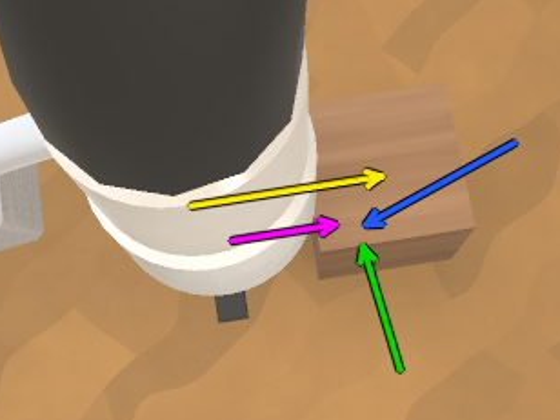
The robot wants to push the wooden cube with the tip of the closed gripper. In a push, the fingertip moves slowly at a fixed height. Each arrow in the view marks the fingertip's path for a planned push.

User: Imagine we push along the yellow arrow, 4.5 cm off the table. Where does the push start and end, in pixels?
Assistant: From (191, 206) to (381, 176)

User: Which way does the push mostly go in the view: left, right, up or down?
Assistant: right

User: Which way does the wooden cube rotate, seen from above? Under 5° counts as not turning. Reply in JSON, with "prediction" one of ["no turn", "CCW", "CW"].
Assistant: {"prediction": "no turn"}
